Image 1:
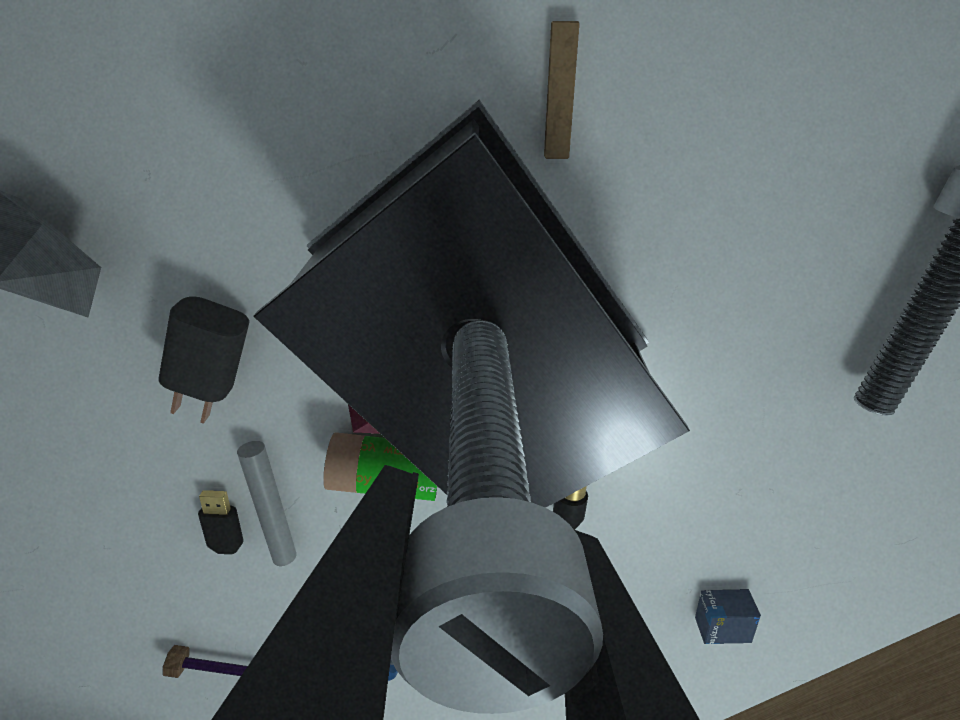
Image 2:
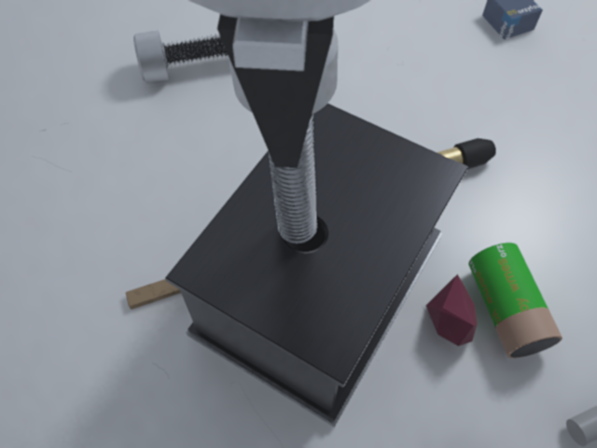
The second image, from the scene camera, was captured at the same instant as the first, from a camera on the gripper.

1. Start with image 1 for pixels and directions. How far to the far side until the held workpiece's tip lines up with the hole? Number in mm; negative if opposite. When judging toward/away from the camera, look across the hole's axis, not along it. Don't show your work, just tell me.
2.9
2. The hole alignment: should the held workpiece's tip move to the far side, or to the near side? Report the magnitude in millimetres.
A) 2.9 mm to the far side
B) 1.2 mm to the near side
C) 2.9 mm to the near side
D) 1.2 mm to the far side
A
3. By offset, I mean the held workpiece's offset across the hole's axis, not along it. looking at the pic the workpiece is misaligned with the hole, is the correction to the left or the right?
to the left
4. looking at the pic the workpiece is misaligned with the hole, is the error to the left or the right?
to the right
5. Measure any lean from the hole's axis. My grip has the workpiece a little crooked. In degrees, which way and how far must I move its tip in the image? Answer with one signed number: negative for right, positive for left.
-2.1°
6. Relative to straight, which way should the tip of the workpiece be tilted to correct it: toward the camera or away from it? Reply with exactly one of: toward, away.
toward
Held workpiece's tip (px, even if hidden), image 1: (480, 343)
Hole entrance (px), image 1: (473, 347)
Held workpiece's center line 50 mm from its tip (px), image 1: (485, 450)
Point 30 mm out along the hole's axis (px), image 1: (470, 406)
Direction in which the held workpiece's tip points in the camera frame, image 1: [-0.04, -0.48, 0.88]
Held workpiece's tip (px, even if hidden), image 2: (297, 227)
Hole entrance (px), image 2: (305, 232)
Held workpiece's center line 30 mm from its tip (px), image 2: (293, 184)
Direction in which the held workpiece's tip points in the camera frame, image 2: [0.04, 0.53, 0.84]
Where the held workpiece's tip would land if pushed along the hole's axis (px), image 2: (297, 230)
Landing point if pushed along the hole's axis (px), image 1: (480, 339)
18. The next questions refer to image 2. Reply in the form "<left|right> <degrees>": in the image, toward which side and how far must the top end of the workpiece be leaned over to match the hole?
right 2.6
